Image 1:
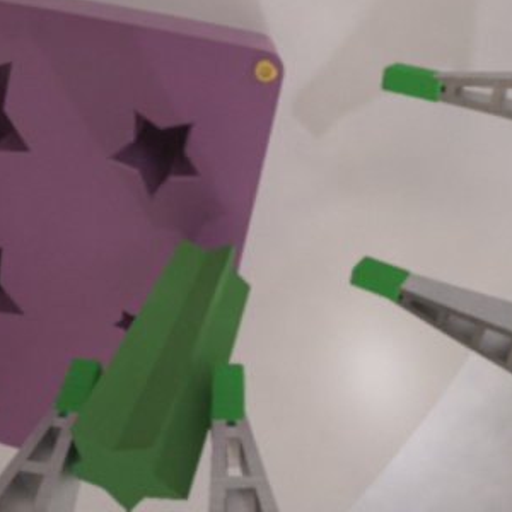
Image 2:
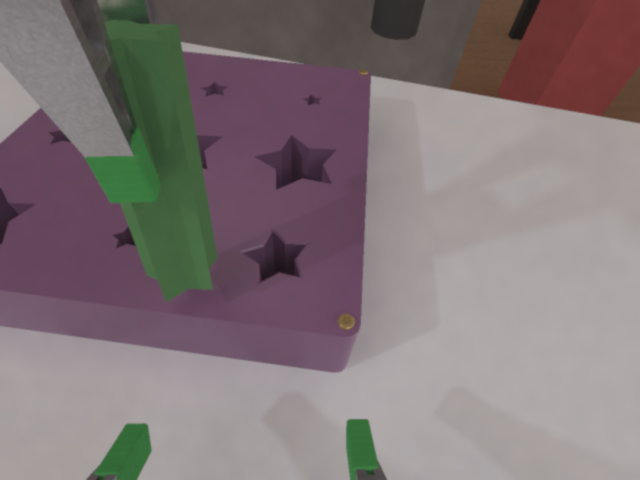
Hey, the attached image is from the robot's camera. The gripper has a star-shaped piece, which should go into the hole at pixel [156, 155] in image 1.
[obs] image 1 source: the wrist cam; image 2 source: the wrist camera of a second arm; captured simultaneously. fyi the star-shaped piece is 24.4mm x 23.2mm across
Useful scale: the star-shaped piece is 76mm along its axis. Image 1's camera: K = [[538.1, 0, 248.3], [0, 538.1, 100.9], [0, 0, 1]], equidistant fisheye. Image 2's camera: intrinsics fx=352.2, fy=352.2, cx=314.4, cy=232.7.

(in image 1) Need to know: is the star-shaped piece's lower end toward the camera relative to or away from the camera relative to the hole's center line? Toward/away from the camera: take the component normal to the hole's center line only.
away

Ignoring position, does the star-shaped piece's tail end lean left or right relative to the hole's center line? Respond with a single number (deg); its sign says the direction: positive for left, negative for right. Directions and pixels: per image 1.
+10

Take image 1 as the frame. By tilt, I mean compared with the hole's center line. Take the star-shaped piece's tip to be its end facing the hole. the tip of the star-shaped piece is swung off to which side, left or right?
right

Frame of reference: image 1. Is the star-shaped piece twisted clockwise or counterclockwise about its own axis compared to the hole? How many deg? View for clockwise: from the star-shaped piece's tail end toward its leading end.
counterclockwise, 12°

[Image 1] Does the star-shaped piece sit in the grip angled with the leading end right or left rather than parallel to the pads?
right
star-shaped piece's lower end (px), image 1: (209, 271)
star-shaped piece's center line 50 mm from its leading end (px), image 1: (159, 385)
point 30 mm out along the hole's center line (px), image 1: (139, 198)
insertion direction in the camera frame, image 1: [-0.02, -0.25, 0.97]
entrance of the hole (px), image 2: (276, 255)
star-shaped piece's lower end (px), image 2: (185, 274)
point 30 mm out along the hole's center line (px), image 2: (273, 205)
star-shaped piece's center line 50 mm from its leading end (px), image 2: (150, 143)
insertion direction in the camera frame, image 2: [-0.05, 0.63, 0.78]
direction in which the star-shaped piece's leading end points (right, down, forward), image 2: [-0.06, 0.75, 0.66]
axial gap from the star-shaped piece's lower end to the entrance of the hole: 12 mm
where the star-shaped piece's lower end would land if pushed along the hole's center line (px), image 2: (192, 291)
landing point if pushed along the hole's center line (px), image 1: (211, 250)

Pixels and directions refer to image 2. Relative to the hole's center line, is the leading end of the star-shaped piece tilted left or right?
left

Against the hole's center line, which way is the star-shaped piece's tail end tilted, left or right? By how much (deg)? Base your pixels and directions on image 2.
right, 4°
